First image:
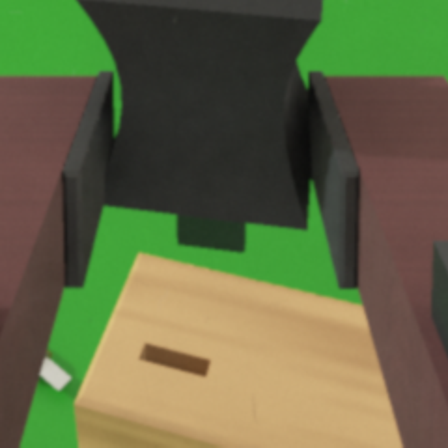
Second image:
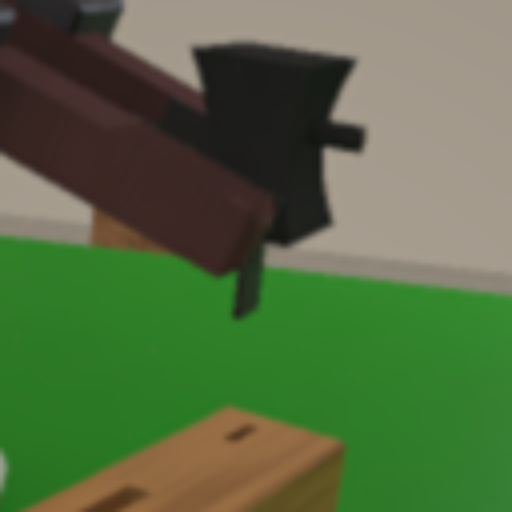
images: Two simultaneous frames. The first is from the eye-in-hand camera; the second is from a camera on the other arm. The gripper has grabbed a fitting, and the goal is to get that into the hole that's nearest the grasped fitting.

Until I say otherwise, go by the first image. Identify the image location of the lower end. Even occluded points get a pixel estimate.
(211, 244)
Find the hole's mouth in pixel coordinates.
(174, 359)
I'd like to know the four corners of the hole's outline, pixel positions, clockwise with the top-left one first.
(144, 342), (211, 360), (206, 377), (138, 359)
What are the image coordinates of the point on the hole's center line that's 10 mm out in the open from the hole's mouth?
(173, 307)
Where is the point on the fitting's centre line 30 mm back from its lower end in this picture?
(211, 37)
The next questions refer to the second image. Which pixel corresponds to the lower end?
(245, 314)
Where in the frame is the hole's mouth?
(241, 433)
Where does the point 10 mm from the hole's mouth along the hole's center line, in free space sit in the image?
(248, 378)
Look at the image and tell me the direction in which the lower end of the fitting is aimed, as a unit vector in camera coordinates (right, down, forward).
[-0.11, 0.90, 0.42]
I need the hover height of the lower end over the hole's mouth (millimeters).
22.2 mm
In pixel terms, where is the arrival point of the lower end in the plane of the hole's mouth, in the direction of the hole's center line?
(229, 441)
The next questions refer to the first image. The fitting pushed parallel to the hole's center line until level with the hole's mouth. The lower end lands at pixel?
(211, 366)
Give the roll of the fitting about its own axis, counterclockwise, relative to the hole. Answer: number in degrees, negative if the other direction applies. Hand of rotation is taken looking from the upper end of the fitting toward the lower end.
7
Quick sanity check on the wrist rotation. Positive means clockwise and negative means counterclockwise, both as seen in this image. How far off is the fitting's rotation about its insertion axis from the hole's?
-7°
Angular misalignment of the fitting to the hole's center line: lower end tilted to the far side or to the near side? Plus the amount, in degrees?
0°
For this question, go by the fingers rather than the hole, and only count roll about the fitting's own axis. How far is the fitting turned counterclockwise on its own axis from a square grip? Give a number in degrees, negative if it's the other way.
-9
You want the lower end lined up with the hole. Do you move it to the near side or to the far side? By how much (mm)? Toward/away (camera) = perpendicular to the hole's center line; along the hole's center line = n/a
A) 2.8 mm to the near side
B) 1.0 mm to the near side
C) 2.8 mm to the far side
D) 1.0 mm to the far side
D
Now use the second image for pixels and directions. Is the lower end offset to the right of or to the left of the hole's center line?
Left
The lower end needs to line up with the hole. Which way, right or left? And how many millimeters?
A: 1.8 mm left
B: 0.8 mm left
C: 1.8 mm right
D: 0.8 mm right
C
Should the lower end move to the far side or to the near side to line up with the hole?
Far side
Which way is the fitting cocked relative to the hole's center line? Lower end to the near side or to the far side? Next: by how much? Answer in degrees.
0°
